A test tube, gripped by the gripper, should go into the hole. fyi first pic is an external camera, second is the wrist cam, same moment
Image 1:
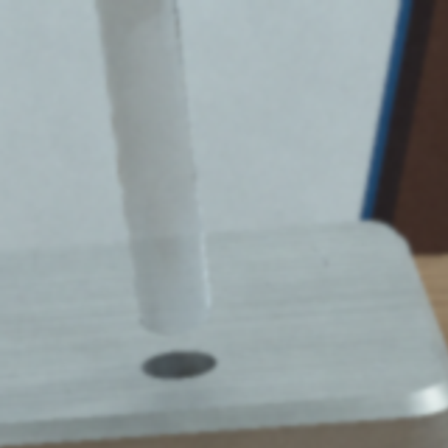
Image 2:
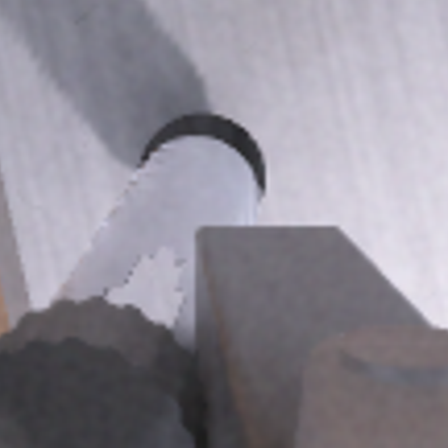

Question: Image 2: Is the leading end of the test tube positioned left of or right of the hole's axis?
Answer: Left
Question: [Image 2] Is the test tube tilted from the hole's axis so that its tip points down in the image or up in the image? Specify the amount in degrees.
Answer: Down, 1.4°
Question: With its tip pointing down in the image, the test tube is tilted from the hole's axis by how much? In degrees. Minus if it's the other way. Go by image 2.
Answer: +1.4
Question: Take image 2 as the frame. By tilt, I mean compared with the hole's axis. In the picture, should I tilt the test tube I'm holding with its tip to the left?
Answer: Yes
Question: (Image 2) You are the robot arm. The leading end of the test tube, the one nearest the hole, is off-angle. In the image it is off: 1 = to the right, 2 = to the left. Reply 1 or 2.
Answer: 1
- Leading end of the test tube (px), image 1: (174, 318)
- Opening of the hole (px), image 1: (178, 364)
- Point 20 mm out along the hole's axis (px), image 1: (169, 197)
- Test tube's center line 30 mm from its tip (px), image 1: (144, 69)
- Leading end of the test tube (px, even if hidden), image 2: (197, 195)
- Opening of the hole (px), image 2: (202, 176)
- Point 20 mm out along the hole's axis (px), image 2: (223, 249)
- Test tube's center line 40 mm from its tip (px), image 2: (115, 367)
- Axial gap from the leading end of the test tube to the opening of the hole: 6 mm
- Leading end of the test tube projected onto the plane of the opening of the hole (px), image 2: (192, 176)
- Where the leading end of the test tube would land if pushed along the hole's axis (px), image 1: (177, 367)
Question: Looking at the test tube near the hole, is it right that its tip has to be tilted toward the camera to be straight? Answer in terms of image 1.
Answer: Yes
